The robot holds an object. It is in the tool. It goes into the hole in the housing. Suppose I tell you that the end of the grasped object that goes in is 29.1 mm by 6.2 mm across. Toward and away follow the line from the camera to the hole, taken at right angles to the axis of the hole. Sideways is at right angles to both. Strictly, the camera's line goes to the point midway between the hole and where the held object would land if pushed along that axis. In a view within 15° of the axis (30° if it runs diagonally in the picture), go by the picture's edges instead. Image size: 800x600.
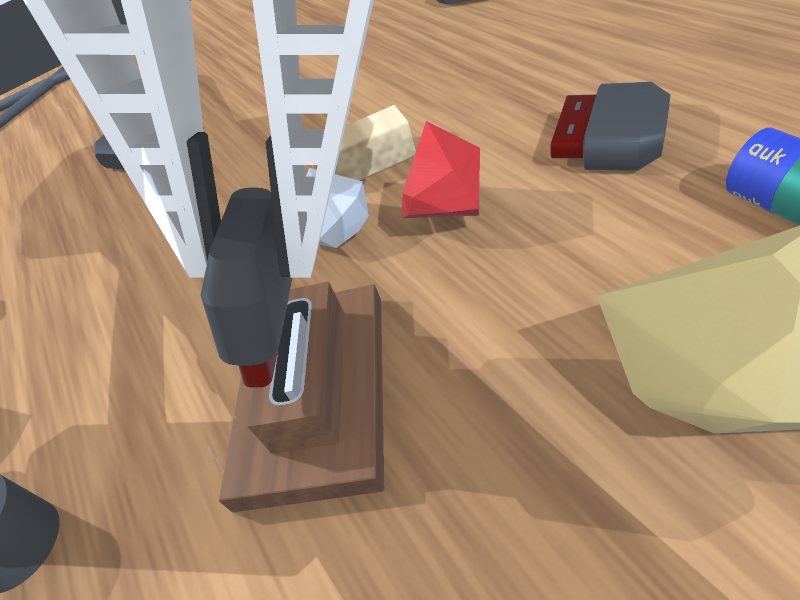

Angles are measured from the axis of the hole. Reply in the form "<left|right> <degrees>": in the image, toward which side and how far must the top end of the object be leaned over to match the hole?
left 16
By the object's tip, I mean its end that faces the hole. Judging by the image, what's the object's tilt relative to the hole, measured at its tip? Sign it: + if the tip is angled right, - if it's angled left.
-16°
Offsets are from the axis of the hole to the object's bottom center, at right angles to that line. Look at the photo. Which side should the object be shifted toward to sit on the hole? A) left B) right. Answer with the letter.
B
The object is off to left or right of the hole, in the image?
Left
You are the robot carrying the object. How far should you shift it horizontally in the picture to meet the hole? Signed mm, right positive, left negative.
+3.4 mm
